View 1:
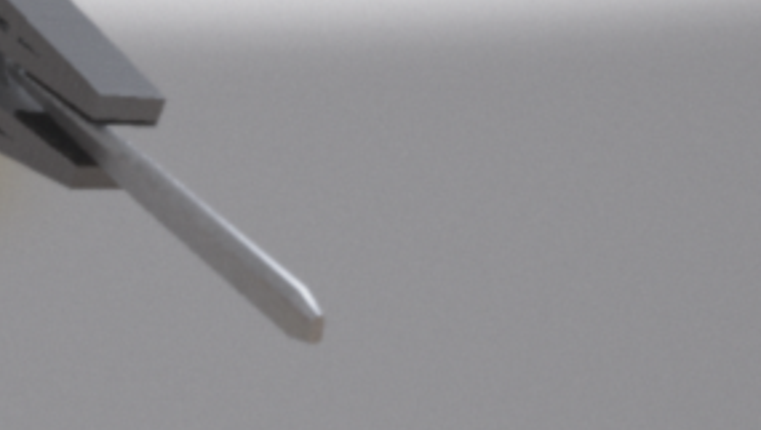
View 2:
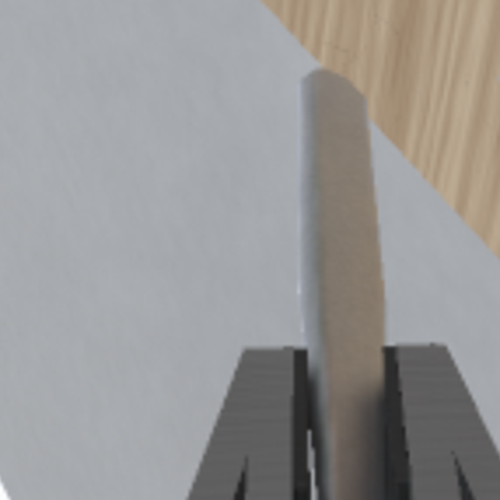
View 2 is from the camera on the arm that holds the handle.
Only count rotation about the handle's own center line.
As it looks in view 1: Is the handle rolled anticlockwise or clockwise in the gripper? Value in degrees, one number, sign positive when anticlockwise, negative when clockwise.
27
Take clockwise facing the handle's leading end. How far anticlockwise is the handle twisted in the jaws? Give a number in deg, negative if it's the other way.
27
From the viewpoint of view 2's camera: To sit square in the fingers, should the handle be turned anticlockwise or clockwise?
Anticlockwise
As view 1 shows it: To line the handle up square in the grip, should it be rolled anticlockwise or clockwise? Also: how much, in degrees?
Clockwise, 27°
